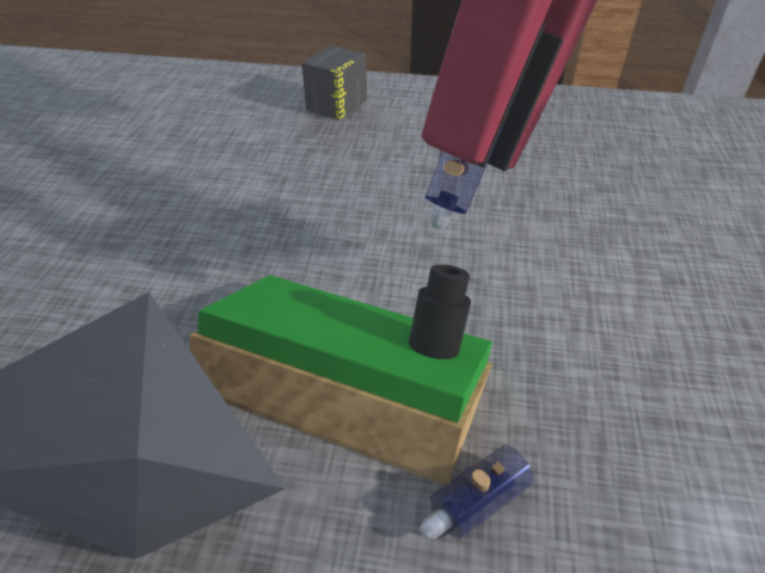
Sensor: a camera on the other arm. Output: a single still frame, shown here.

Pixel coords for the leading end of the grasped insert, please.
(436, 227)
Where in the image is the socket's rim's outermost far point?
(450, 267)
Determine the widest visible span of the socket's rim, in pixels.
22
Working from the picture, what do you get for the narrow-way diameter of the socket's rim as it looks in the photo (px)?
7
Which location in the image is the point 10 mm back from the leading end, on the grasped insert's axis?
(450, 193)
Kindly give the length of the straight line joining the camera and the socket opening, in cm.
16.7 cm
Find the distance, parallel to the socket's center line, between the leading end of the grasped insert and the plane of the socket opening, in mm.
11.0 mm
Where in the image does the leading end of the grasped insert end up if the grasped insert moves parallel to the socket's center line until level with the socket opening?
(428, 264)
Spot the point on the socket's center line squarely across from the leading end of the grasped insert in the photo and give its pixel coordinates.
(458, 233)
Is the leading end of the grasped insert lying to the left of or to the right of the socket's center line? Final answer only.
Left
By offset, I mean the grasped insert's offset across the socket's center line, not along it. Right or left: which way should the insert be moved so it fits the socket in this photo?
right
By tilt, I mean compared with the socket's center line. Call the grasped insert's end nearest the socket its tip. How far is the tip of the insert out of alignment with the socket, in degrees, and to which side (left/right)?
11 degrees, left
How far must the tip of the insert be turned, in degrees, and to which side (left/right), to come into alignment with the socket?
11 degrees, right
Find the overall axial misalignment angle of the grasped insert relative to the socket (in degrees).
11
